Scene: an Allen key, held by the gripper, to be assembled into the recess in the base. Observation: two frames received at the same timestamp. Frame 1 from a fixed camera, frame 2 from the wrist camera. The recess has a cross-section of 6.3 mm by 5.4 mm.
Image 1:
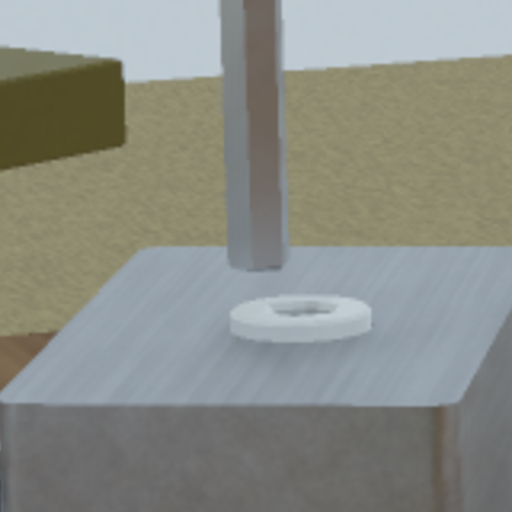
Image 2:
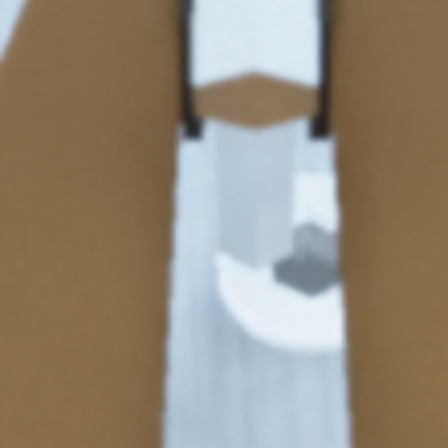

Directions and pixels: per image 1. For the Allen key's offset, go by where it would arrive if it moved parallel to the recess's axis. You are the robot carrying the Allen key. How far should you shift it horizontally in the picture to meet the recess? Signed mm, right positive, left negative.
+3.7 mm
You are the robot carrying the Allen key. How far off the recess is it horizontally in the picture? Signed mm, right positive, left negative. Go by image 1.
-3.7 mm
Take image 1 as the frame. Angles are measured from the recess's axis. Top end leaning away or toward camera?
toward
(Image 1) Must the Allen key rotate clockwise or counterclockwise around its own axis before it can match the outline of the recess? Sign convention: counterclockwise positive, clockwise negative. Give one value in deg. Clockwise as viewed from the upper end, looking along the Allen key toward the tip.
3
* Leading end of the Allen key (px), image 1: [259, 265]
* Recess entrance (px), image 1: [300, 308]
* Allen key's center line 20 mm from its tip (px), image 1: [252, 53]
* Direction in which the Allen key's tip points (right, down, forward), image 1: [0.02, 0.97, 0.25]
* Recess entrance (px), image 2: [309, 255]
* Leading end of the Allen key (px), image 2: [256, 234]
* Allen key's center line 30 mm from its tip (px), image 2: [255, 37]
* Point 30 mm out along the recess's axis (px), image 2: [312, 46]
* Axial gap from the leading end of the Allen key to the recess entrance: 4.0 mm
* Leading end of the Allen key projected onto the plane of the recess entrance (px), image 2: [256, 259]
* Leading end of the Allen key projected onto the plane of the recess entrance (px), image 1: [260, 308]
